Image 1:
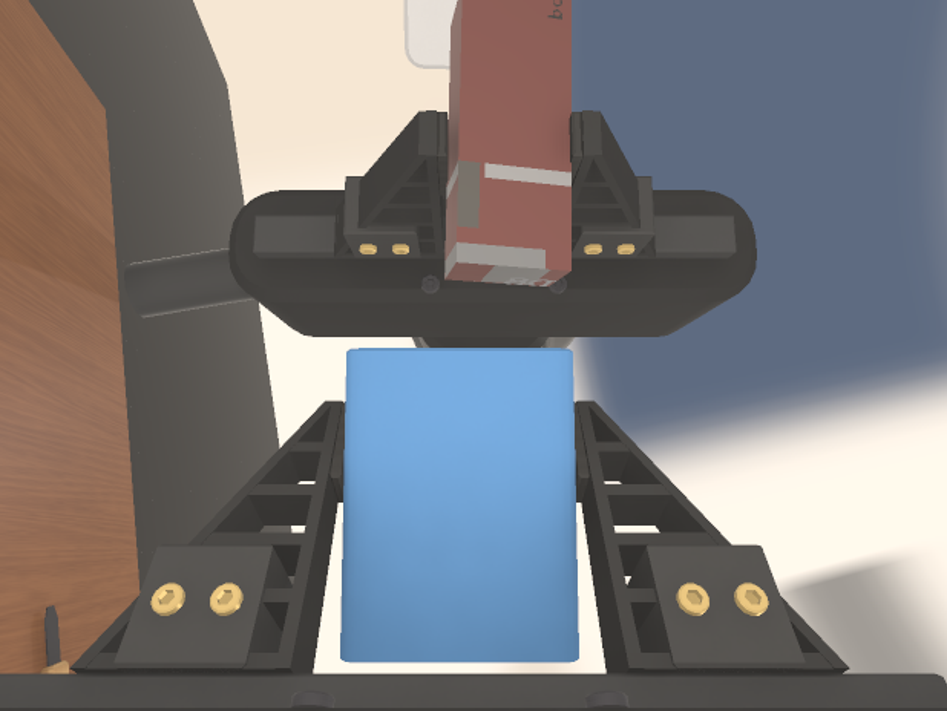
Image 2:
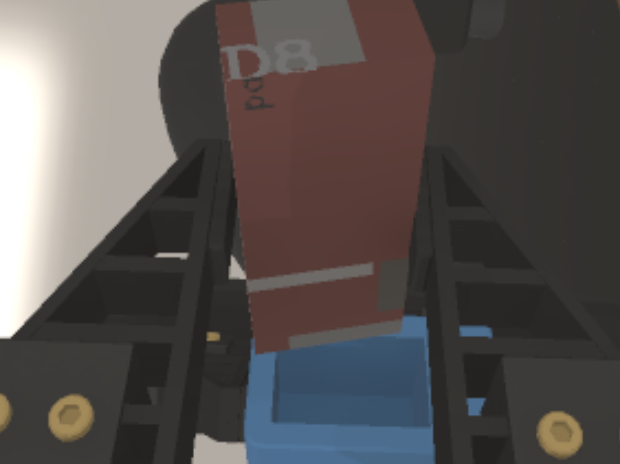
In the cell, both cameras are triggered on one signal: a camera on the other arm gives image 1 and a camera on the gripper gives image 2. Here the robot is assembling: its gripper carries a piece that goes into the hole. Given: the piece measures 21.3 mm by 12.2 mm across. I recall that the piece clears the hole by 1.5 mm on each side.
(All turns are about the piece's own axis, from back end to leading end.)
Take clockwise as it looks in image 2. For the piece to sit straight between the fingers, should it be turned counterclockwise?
No
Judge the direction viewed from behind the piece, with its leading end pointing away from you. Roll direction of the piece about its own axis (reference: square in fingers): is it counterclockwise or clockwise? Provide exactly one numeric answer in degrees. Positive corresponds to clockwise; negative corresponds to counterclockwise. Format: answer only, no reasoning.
-11
